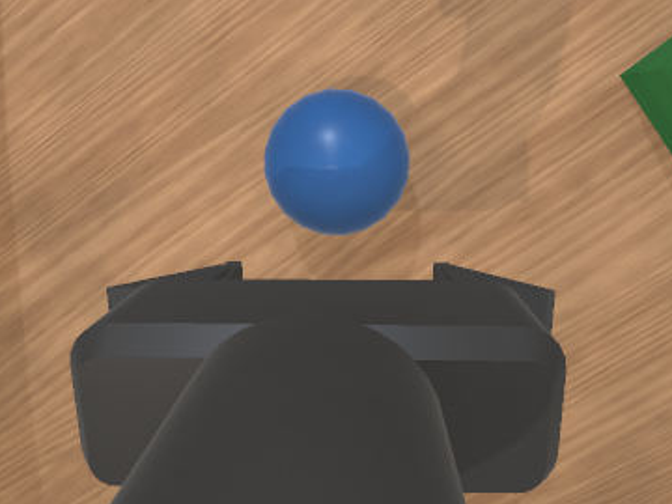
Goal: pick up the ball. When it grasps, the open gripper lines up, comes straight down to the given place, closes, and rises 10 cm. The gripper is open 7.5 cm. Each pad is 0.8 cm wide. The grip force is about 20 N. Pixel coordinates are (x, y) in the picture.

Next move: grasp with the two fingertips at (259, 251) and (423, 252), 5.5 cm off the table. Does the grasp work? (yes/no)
no
